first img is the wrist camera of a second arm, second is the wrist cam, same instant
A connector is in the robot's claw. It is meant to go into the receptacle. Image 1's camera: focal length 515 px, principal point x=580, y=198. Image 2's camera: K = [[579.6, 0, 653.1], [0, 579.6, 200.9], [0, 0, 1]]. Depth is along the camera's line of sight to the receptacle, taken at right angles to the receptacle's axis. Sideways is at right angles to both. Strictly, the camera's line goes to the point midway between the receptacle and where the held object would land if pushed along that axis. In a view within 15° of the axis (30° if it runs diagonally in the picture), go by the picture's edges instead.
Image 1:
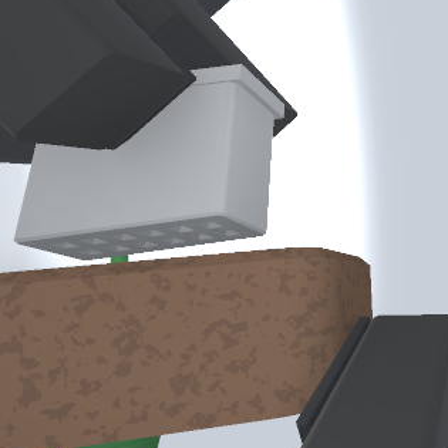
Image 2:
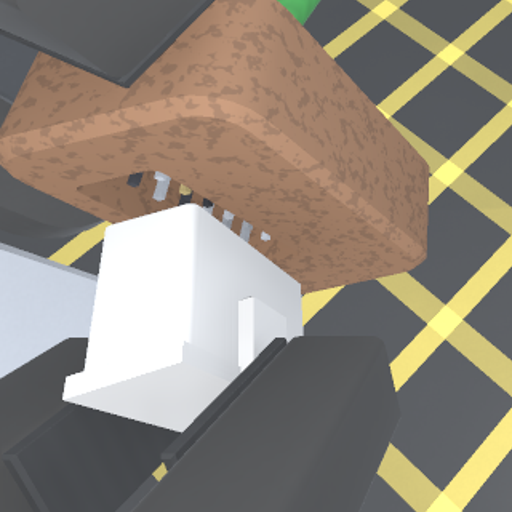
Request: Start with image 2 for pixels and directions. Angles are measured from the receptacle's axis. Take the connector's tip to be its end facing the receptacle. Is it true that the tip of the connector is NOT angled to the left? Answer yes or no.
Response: no

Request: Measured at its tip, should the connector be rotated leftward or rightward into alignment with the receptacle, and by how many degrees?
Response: Rightward, 7°
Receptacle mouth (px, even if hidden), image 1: x=119, y=269

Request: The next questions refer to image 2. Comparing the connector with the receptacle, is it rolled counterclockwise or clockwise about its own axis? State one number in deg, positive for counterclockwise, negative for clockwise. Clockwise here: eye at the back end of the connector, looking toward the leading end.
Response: -8

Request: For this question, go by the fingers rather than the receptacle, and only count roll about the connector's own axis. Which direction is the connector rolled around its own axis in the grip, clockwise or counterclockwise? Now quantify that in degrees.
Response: 0°
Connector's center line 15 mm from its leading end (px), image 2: x=212, y=383
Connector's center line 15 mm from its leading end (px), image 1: x=166, y=118

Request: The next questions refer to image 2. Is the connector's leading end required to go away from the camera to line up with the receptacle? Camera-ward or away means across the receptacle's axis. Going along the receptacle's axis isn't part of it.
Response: No

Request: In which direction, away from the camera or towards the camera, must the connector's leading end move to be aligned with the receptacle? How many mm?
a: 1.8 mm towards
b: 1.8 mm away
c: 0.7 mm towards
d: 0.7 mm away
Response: a
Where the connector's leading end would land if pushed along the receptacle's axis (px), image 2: x=222, y=235
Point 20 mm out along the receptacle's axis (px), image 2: x=157, y=408
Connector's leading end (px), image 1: x=149, y=239
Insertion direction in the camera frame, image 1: [0.11, 0.98, -0.15]
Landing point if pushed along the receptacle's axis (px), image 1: x=148, y=267
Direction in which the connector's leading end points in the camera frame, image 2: [-0.35, -0.79, 0.50]
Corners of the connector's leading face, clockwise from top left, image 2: x=101, y=225, x=194, y=199, x=303, y=284, x=234, y=305

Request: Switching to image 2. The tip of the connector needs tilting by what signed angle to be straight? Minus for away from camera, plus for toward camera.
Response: +8°

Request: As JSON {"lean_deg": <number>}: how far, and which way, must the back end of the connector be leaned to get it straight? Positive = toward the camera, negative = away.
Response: {"lean_deg": -8}

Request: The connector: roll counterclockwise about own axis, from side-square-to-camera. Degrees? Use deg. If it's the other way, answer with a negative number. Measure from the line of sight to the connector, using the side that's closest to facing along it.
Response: 32

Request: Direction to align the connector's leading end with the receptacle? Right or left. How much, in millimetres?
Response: Left, 2.0 mm

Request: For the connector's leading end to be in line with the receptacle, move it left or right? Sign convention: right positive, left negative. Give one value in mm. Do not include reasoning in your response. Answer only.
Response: -2.0
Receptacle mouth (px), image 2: x=202, y=226
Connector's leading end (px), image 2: x=216, y=259
